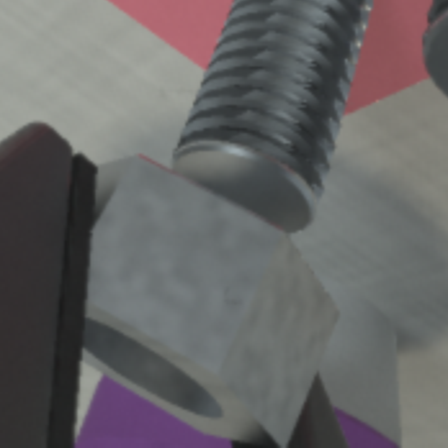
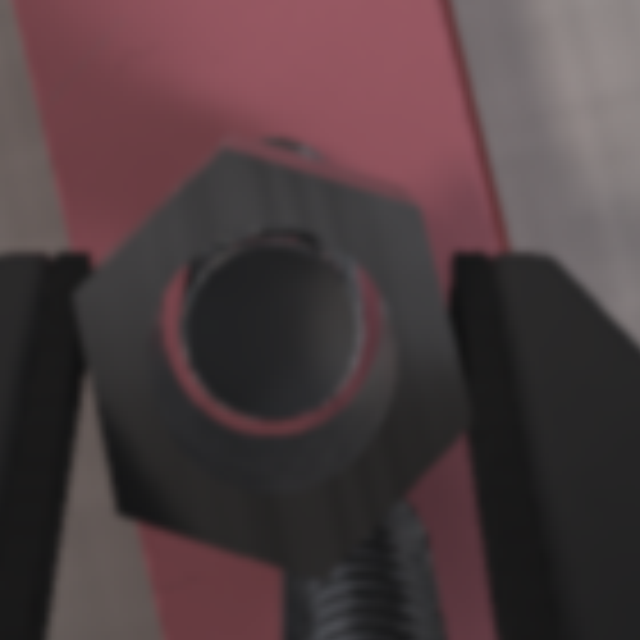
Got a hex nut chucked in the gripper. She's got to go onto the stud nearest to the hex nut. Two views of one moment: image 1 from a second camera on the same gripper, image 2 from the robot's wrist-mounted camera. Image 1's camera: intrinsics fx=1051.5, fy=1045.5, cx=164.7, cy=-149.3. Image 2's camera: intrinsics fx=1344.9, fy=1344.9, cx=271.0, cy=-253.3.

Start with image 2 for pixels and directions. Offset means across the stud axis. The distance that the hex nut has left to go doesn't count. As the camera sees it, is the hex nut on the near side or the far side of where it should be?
the near side
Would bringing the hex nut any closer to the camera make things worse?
Yes
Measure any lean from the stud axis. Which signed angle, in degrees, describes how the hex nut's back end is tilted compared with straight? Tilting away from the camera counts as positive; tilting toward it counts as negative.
-11°
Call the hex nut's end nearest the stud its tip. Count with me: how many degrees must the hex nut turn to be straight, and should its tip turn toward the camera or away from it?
11 degrees, toward the camera.
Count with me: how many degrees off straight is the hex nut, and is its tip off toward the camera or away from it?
11 degrees, away from the camera.
